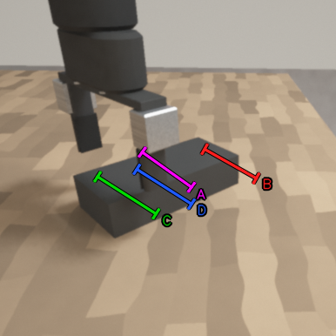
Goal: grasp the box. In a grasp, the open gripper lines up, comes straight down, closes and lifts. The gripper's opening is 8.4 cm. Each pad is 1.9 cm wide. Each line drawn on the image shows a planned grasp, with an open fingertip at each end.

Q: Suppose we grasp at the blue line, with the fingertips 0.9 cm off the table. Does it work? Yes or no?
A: Yes
